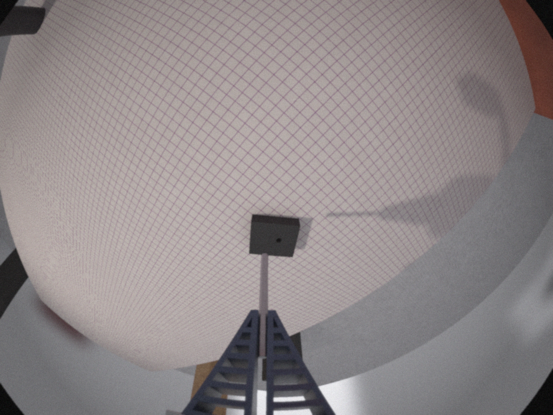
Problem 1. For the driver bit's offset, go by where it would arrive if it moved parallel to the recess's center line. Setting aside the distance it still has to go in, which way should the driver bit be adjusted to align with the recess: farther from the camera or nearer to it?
Farther
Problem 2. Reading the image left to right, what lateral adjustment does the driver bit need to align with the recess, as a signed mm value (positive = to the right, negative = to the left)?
+13.4 mm
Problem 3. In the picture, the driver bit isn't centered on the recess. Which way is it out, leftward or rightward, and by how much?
Leftward, 13.4 mm
